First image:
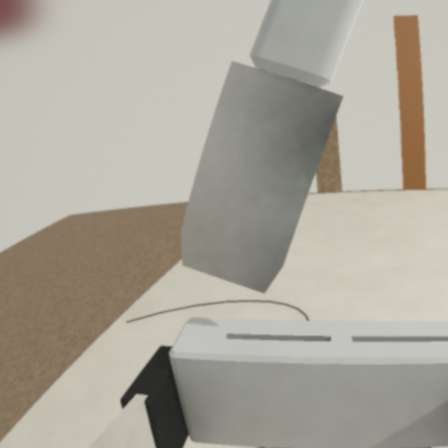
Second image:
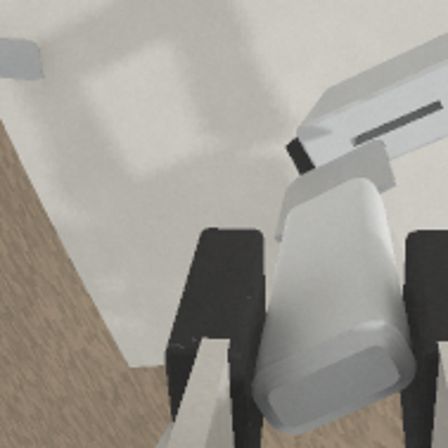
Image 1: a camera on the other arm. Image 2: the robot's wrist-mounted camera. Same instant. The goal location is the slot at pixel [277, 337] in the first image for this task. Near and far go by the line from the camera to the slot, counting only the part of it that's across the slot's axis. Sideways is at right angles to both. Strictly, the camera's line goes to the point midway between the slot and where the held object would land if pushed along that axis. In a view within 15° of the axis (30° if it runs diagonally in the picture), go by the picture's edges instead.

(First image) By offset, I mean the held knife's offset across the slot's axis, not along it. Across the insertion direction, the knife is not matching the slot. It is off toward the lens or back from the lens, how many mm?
Back from the lens, 4.4 mm.
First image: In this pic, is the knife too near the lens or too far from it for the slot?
Too far
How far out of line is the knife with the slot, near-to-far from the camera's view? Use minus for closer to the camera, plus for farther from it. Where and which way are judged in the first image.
+4.4 mm
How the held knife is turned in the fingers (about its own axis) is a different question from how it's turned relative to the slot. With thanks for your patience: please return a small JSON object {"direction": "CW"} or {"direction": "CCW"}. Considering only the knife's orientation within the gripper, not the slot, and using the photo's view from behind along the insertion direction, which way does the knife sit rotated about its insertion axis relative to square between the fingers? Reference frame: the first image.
{"direction": "CCW"}
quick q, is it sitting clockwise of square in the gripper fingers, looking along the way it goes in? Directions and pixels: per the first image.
no
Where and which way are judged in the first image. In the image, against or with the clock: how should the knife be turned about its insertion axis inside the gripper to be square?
with the clock
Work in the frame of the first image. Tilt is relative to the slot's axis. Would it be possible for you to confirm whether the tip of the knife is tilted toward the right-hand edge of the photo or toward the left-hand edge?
It is tilted toward the left-hand edge.
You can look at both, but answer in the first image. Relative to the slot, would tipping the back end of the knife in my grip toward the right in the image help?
No
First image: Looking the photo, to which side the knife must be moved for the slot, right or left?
Right
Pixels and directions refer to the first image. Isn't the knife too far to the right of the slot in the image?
No
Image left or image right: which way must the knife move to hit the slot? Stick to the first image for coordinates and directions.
Image right
